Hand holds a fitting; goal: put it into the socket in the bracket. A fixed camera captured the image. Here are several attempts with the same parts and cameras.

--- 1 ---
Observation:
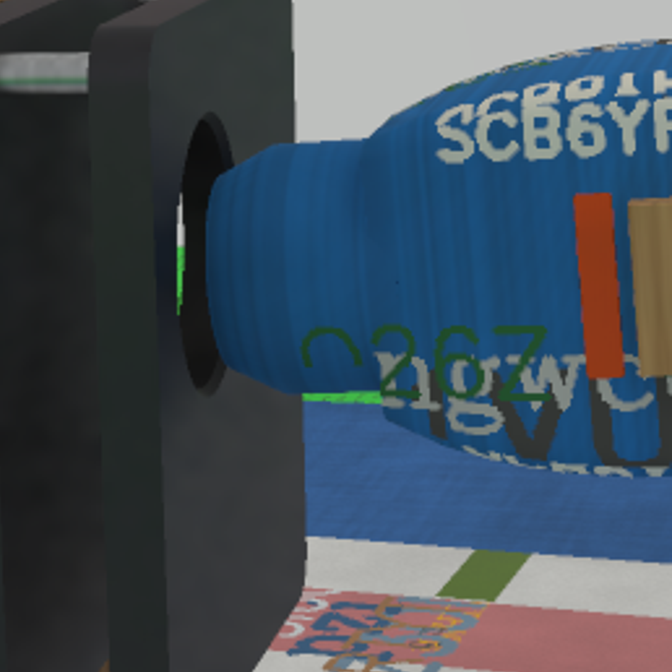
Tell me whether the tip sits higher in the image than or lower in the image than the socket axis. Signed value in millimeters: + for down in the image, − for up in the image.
2.0
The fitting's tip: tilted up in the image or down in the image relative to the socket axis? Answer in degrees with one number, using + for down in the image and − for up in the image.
4
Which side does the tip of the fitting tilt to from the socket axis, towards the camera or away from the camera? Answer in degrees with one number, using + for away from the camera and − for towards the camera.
0
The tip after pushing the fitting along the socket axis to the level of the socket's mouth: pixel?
x=210, y=271
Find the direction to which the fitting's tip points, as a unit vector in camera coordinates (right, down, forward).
[-0.91, 0.05, 0.40]

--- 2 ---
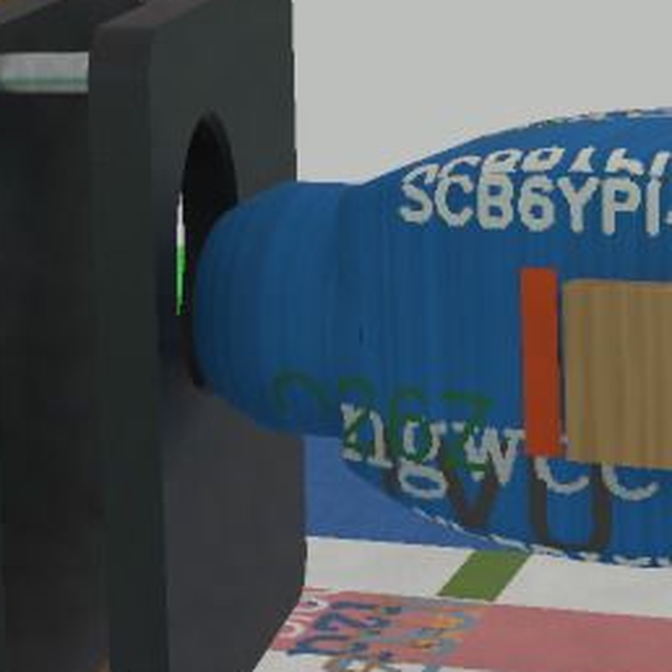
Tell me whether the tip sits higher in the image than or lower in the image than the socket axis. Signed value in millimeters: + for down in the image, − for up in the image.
5.8
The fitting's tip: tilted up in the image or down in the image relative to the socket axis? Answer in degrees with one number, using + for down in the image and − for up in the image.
-2
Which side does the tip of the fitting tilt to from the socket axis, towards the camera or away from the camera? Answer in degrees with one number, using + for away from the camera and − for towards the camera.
14
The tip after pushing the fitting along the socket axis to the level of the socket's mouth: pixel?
x=208, y=303
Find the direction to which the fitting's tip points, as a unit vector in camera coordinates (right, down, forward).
[-0.79, -0.04, 0.61]

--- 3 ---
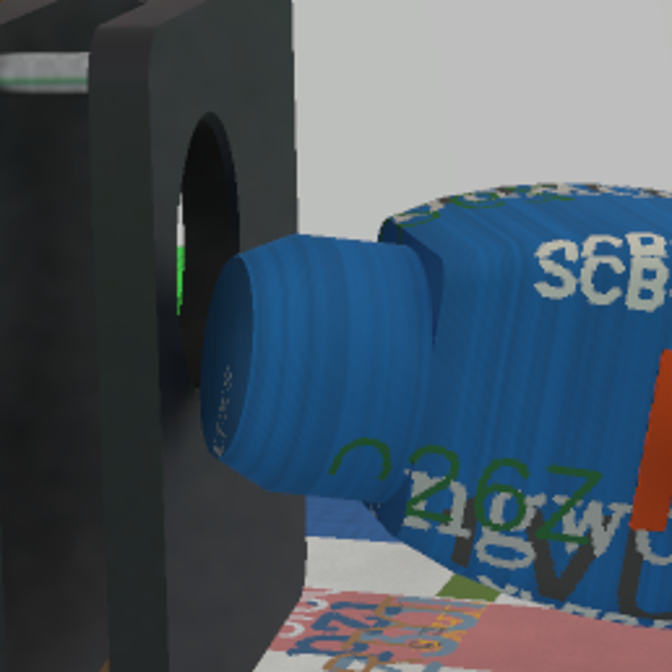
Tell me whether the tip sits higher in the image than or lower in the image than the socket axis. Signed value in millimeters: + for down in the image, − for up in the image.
11.8
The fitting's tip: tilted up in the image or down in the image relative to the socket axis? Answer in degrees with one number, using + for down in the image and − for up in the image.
-5
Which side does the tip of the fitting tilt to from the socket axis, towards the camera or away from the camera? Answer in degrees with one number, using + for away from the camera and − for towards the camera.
-26
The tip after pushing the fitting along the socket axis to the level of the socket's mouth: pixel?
x=179, y=355
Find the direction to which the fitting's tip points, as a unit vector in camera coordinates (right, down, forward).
[-0.99, -0.11, -0.04]

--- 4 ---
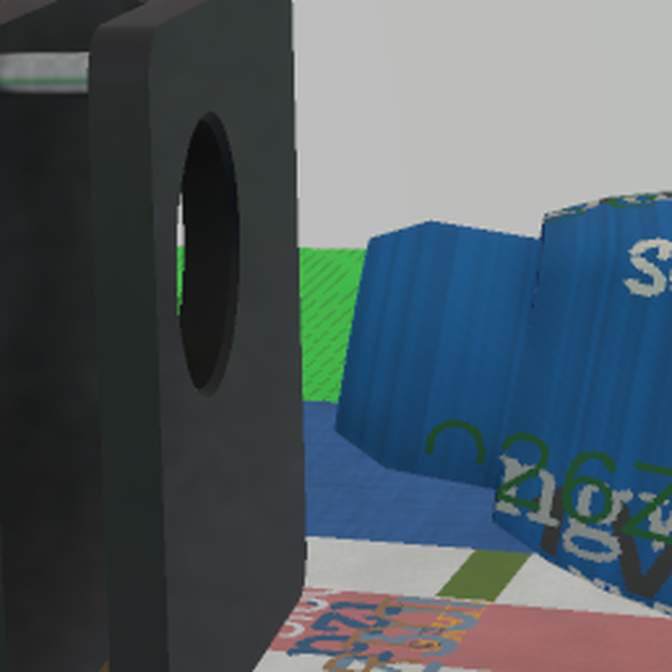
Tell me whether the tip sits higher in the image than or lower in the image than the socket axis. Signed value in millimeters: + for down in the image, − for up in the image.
9.2
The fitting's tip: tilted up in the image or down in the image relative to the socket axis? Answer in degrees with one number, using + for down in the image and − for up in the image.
-9
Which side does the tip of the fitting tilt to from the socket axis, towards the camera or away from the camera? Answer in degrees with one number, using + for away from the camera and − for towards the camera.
-8
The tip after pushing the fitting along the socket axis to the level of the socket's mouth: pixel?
x=213, y=331
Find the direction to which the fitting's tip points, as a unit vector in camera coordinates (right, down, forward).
[-0.95, -0.17, 0.26]

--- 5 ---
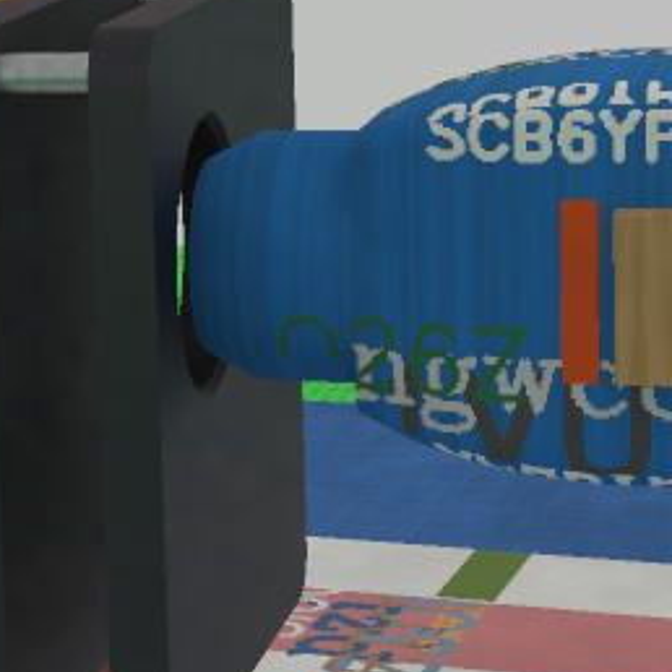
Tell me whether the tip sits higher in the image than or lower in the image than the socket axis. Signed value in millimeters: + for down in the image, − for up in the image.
0.0
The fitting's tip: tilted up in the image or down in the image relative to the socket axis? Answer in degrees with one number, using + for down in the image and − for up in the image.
0
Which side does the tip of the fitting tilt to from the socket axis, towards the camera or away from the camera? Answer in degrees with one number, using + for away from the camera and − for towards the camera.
0
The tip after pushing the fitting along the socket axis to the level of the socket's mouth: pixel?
x=209, y=254
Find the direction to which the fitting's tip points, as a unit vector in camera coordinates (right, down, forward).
[-0.92, -0.01, 0.40]

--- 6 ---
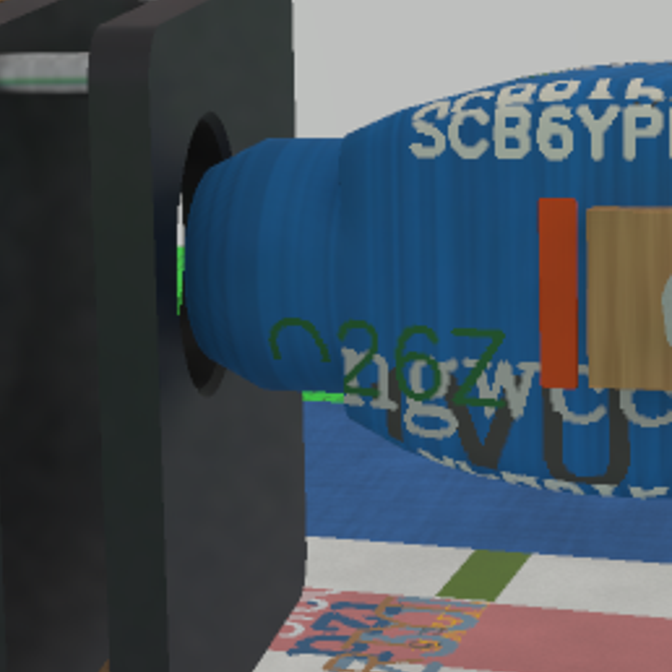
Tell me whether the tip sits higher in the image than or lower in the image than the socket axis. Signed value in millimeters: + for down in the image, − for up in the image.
0.9
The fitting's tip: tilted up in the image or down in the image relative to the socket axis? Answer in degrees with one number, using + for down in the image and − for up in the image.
-1
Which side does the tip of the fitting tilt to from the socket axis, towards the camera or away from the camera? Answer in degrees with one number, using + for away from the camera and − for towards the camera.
8
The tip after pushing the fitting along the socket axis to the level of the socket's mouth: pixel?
x=204, y=262
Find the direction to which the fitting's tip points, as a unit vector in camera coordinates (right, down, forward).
[-0.86, -0.02, 0.52]

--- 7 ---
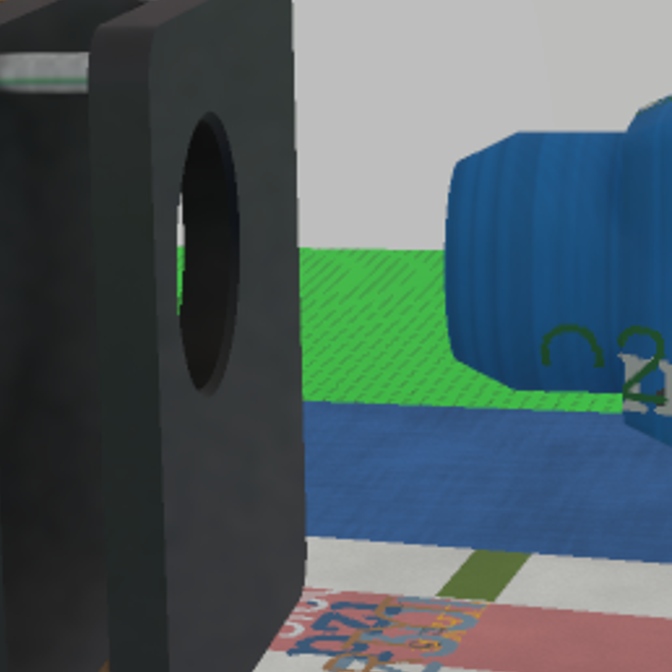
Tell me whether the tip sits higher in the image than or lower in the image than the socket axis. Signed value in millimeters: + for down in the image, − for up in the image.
0.3
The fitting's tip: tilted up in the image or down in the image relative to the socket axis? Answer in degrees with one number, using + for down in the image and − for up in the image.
0
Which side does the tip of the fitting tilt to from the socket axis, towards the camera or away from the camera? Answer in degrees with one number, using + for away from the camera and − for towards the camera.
0
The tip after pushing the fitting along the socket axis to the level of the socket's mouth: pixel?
x=209, y=257
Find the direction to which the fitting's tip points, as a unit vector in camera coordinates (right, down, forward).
[-0.92, -0.01, 0.40]

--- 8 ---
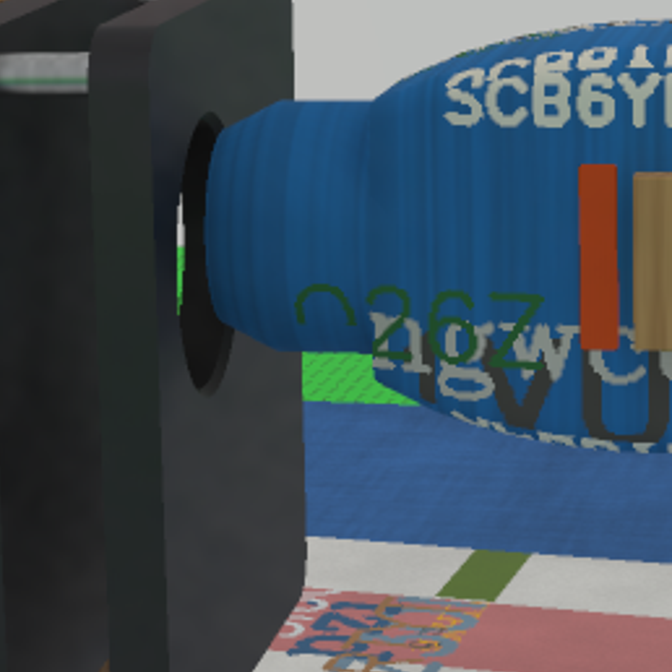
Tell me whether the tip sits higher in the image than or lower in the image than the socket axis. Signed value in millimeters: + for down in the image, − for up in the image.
-3.5
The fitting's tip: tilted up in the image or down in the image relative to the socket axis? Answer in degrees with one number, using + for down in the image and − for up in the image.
0
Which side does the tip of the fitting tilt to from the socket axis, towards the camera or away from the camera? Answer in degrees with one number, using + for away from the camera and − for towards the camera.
0
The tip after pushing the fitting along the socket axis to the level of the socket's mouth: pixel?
x=209, y=225
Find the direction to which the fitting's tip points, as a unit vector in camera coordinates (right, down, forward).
[-0.92, -0.01, 0.40]
